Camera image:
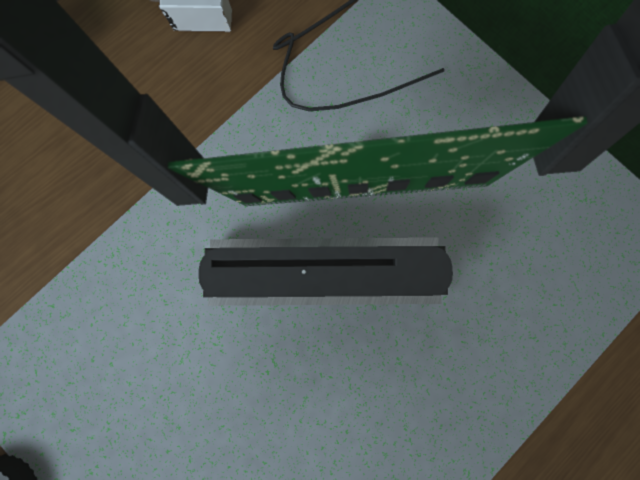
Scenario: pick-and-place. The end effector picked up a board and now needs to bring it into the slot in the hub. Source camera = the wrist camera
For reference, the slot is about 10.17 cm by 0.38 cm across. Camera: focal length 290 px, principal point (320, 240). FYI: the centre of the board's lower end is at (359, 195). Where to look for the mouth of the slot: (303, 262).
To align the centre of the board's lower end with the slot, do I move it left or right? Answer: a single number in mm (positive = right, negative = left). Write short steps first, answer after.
Leading end at (359, 195), slot at (303, 262)
Gap along the axis ≈ 42.1 mm
Pushed straight in, it lands at (349, 214)
Its miss has a component of 45.4 px right
Scale that way ≈ 1.79 px/mm
Offset = 45.4 / 1.79 = 25.4 mm
Answer: -25.4
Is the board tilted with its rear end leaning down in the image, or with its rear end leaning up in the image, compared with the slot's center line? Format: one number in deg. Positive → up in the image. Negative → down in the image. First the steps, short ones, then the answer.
Leading end at (359, 195)
50 mm back along its center line: (356, 147)
If it were straight, that would be at (386, 143)
The difference has a component of 3.8 px down in the image
At about 3.89 px/mm, that's 3.8 / 3.89 = 1.0 mm
Its rear end leans asin(1.0 / 50) = 1° that way, so its leading end points up in the image
Answer: -1
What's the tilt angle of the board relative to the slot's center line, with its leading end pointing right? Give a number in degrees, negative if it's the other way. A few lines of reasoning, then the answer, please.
Leading end at (359, 195)
50 mm back along its center line: (356, 147)
If it were straight, that would be at (386, 143)
The difference has a component of 30.1 px left
At about 4.05 px/mm, that's 30.1 / 4.05 = 7.4 mm
Its rear end leans asin(7.4 / 50) = 9° that way, so its leading end points right
Answer: 9
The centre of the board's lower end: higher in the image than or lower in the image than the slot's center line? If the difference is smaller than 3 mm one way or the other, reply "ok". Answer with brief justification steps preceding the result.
Leading end at (359, 195), slot at (303, 262)
Gap along the axis ≈ 42.1 mm
Pushed straight in, it lands at (349, 214)
Its miss has a component of 48.2 px up in the image
Scale that way ≈ 1.78 px/mm
Offset = 48.2 / 1.78 = 27.1 mm
Answer: higher
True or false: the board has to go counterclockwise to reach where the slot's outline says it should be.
False.
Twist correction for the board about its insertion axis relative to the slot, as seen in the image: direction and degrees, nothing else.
clockwise 2°
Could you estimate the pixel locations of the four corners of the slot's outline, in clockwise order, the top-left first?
(212, 260), (394, 258), (394, 265), (212, 266)
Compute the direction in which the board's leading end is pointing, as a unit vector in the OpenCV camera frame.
[0.15, 0.08, 0.99]
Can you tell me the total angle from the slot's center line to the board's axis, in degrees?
9
